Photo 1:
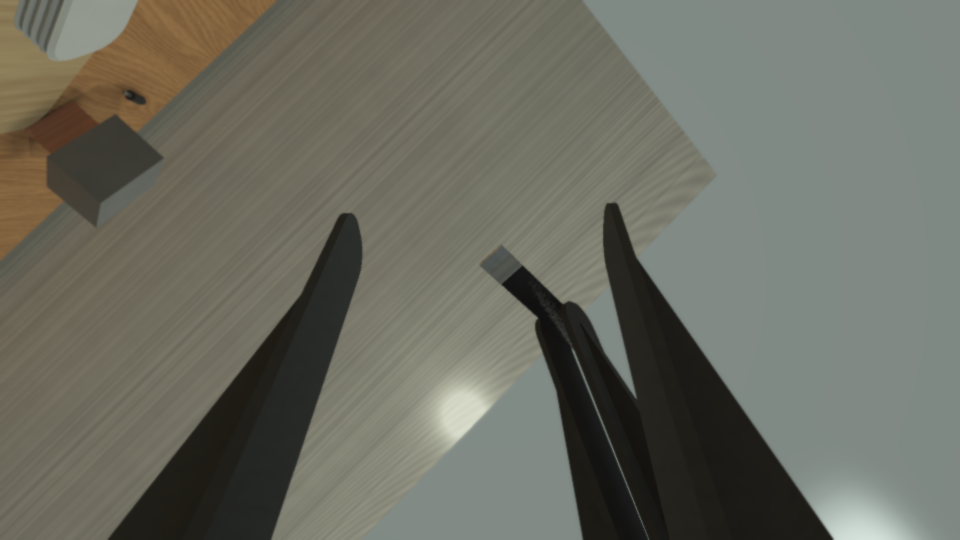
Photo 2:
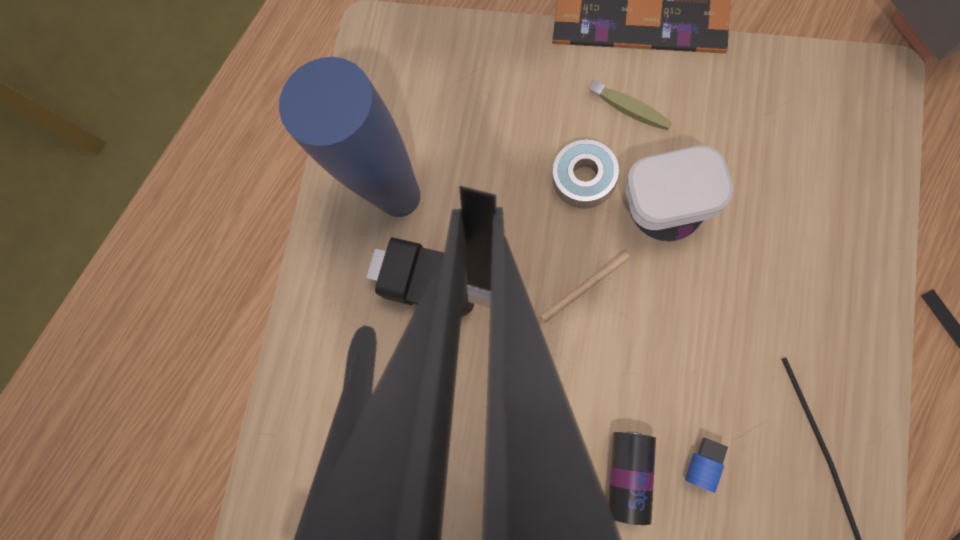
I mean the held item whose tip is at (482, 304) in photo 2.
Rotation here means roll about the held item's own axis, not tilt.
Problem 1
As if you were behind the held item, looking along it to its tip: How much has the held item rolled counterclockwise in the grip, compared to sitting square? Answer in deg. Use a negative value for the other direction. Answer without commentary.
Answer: -18
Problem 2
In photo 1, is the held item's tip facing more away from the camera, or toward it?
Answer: toward
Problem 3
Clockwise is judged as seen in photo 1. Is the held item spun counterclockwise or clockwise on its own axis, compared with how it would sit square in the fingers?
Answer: counterclockwise
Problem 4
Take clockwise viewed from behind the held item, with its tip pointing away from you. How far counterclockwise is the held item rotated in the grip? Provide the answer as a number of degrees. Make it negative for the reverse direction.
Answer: -18
